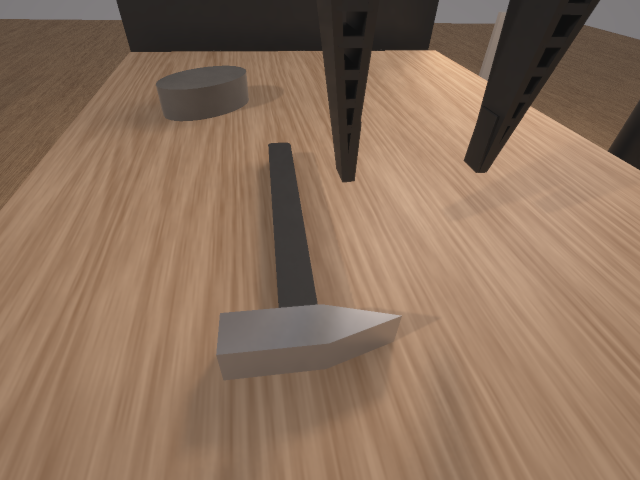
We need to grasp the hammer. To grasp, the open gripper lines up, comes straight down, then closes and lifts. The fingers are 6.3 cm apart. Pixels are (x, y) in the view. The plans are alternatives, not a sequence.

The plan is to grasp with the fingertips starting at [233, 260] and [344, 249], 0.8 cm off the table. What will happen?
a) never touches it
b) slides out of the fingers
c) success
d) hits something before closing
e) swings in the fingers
c

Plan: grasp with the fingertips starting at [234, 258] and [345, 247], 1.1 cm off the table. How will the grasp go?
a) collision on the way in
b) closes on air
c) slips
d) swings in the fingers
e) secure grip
e
